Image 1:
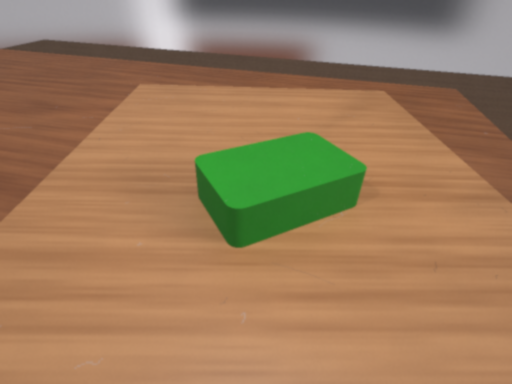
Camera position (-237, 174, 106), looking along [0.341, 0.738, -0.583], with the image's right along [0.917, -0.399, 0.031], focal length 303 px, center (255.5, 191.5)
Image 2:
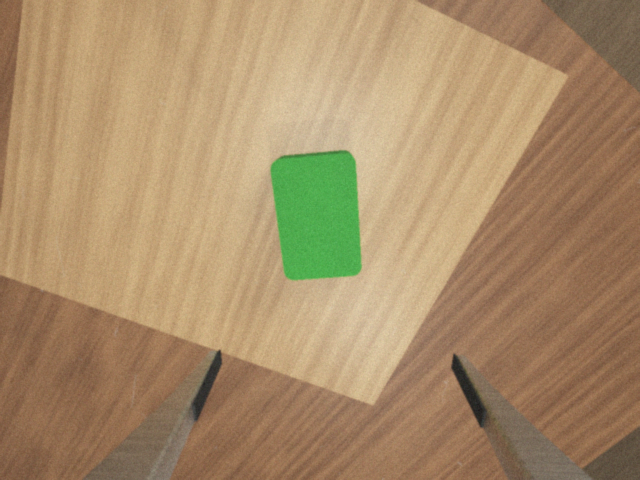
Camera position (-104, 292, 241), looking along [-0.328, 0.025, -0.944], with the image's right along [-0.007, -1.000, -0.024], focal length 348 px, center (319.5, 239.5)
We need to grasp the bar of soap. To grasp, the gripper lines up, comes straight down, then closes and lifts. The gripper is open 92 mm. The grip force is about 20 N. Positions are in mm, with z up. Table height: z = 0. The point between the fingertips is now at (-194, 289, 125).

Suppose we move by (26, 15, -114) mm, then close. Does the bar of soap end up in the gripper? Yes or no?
Yes

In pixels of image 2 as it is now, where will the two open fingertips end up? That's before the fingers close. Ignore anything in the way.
(244, 217) and (378, 219)

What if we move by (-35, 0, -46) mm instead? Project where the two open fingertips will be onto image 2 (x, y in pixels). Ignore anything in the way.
(251, 356) and (416, 359)

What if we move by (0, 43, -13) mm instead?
(133, 336) and (342, 340)
